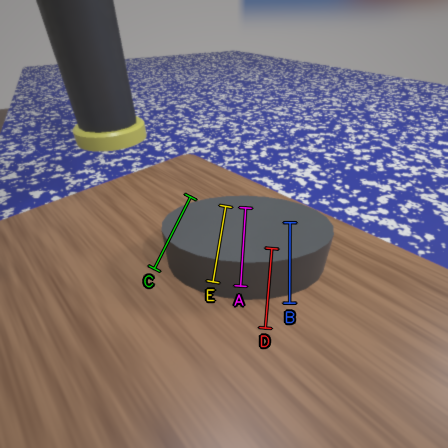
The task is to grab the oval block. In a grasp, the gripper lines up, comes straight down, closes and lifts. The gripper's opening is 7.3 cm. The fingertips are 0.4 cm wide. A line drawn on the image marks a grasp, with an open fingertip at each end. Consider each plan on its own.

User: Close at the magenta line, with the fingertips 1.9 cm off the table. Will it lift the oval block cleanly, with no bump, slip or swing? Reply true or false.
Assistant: true

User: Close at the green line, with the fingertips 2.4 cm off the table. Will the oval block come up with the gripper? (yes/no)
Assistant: no
